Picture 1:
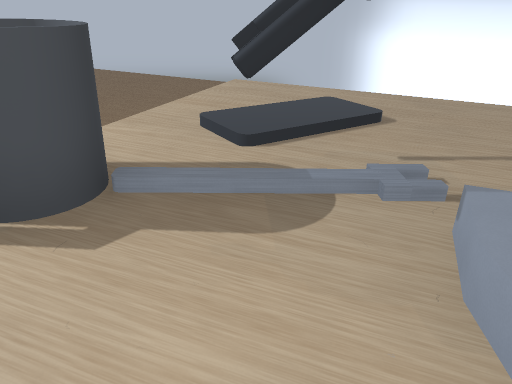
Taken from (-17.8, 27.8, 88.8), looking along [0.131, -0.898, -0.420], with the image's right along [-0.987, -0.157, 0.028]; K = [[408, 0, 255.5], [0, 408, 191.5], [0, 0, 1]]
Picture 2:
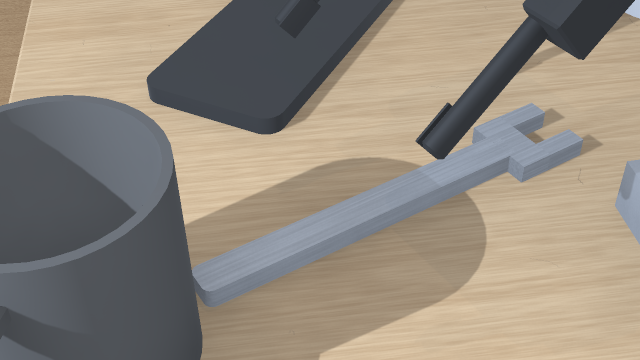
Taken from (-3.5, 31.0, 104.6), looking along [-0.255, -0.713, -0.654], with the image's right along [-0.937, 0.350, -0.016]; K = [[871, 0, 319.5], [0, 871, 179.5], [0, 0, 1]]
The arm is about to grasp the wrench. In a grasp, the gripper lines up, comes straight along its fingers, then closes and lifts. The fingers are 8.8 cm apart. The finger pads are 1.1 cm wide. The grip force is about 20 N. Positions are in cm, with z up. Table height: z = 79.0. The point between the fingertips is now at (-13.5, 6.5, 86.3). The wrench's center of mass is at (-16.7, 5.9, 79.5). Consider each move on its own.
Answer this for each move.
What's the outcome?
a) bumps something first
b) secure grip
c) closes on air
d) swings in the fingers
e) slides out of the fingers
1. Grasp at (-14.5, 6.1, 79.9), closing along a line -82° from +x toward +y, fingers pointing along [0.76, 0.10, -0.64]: b
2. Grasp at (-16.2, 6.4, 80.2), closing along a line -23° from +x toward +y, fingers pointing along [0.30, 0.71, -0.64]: e
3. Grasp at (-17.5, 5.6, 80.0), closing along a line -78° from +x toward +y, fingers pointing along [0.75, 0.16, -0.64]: b
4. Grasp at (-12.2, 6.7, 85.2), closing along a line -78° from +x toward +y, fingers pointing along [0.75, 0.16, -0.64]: c
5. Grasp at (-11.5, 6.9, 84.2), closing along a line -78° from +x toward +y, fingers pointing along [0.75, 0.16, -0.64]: c
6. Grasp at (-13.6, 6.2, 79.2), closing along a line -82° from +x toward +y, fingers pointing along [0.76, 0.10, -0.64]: a
